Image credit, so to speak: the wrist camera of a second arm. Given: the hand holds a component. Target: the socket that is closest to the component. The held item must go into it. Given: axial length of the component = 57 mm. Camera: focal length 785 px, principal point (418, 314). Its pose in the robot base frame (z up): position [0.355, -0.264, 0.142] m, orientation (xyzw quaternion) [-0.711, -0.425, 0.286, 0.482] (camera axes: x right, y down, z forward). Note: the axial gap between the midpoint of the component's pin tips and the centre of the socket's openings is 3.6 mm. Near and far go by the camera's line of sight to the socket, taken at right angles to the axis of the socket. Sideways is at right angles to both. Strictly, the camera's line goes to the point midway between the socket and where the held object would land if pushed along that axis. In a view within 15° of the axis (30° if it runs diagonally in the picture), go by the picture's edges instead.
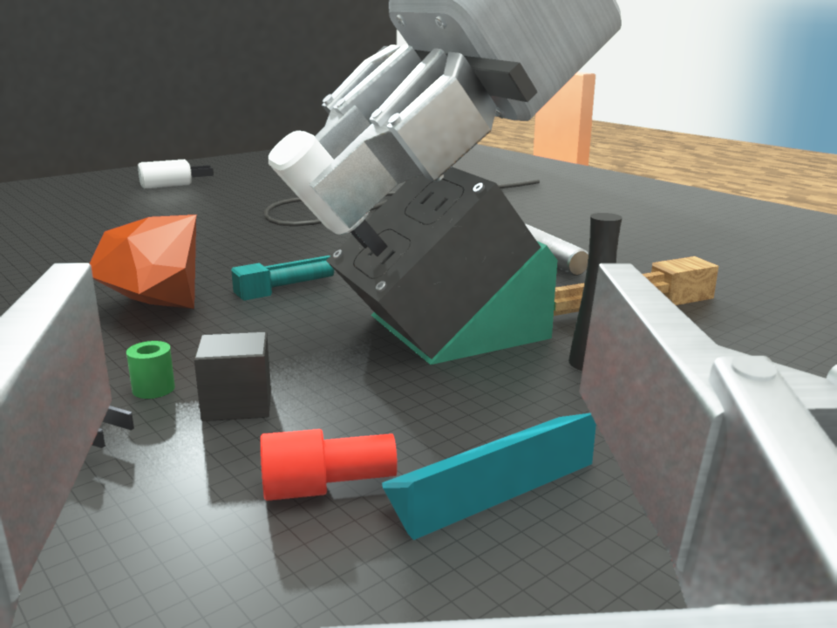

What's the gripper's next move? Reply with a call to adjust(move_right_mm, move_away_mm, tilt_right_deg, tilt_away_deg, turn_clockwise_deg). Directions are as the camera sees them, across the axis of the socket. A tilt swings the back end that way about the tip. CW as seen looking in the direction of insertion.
adjust(0.1, 0.0, 0, 0, 0)
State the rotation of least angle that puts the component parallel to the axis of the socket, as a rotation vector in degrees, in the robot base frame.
[0, 0, 0]
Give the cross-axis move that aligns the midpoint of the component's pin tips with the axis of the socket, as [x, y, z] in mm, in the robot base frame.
[0.0, 0.0, 0.0]
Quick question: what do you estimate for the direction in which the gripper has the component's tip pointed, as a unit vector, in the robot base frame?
[0.02, 0.63, -0.78]
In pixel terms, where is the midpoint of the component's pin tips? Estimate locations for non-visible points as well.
(376, 247)
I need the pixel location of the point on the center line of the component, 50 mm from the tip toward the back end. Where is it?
(300, 160)
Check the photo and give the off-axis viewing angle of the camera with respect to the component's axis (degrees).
62°
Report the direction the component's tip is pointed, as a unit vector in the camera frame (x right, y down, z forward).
[0.56, 0.62, 0.55]
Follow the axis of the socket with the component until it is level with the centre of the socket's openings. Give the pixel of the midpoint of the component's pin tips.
(381, 253)
